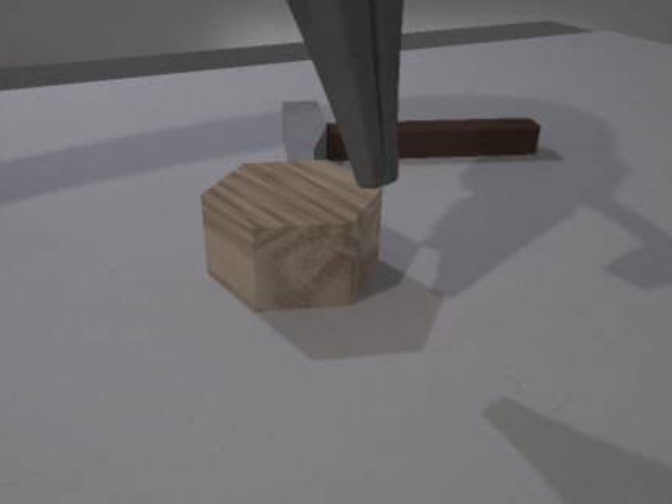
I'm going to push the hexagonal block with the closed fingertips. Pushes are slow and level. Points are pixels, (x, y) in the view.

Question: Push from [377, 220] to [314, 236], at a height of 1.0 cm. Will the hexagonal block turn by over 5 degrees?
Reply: Yes
